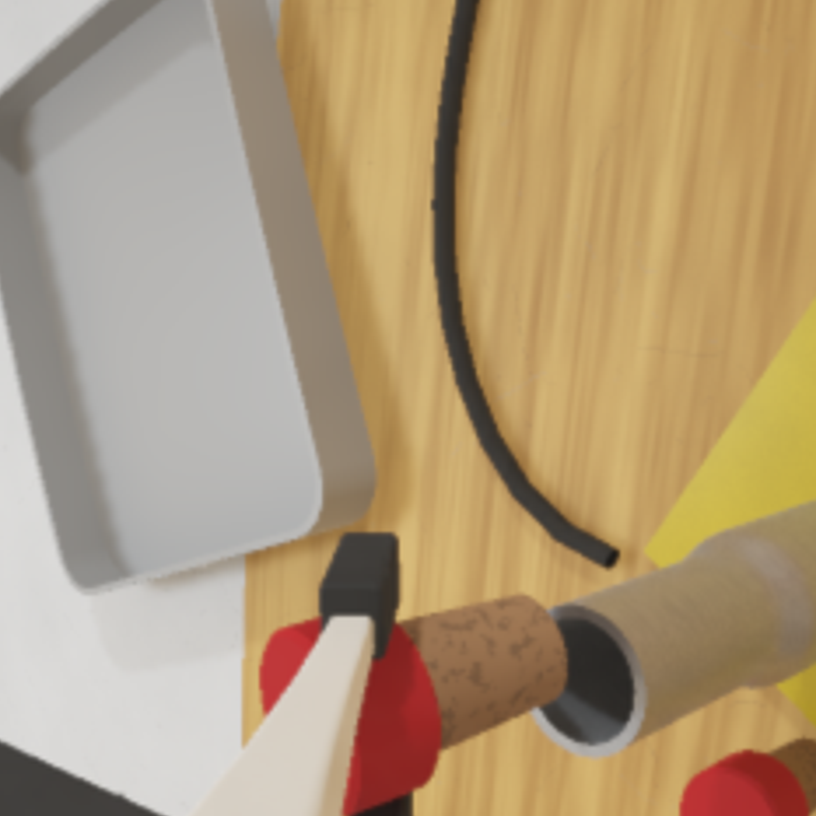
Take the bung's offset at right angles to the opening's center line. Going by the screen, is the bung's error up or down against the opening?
The error is up on the screen.
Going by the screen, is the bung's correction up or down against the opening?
The correction is down on the screen.
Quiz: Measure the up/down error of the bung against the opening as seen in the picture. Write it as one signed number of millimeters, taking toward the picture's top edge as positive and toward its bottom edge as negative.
+7.0 mm
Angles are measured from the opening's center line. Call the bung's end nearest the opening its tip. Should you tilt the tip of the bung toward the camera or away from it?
away
